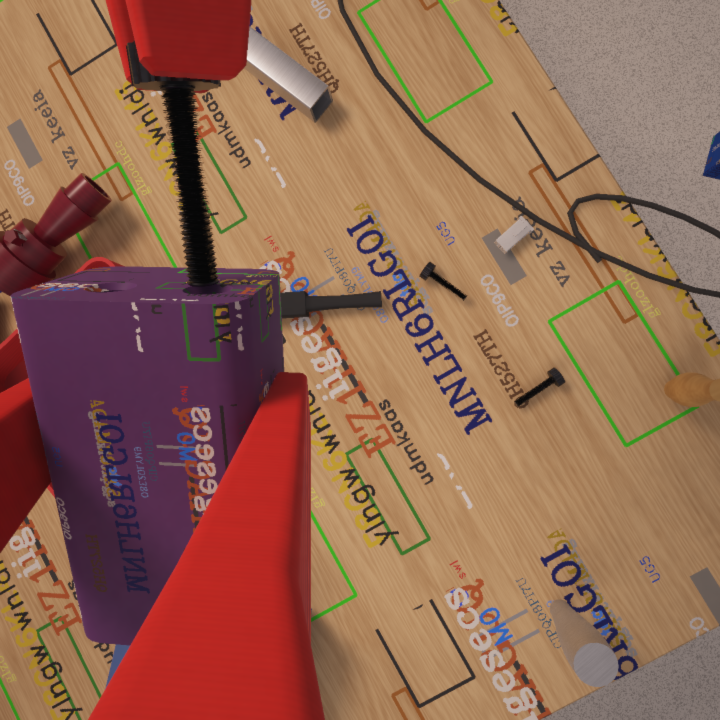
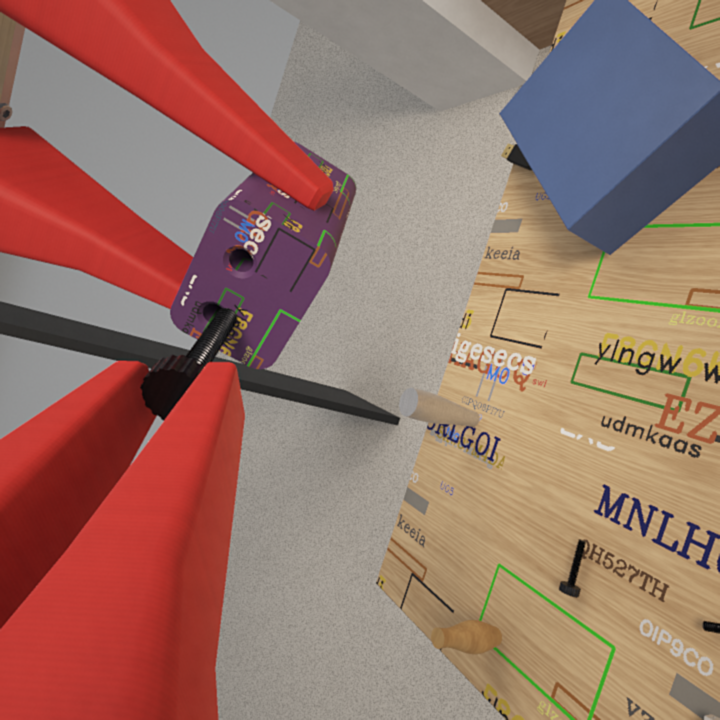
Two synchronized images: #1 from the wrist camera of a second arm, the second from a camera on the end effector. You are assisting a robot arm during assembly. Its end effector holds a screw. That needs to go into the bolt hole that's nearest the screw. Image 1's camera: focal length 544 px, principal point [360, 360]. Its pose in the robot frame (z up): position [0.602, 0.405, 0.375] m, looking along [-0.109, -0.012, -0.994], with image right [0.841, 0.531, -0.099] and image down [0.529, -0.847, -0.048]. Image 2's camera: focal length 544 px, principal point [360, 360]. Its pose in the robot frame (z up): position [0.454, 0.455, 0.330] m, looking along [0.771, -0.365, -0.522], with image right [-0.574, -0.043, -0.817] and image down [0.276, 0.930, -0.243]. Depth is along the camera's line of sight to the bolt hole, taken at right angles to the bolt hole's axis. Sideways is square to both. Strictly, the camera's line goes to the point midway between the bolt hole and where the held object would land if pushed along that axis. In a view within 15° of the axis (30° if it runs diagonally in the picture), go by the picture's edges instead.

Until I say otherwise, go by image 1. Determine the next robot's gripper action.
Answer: Shift the screw 0.6 mm to the right and 3.5 mm nearer to the camera. Then push it straight in.
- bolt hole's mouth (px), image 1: [207, 289]
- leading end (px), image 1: [203, 283]
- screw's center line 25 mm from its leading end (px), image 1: [180, 111]
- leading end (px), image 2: [227, 317]
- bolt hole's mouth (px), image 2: [212, 315]
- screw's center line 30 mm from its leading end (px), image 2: [179, 387]
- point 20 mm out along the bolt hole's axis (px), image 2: [181, 361]
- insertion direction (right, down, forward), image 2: [0.08, -0.53, 0.85]
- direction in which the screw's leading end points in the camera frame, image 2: [0.08, -0.50, 0.86]
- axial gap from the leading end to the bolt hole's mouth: 0.2 mm
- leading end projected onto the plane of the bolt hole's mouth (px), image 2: [227, 316]
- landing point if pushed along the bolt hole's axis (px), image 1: [203, 284]
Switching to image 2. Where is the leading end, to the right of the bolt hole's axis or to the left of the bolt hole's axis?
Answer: right
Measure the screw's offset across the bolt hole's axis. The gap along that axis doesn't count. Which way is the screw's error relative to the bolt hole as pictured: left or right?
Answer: Right
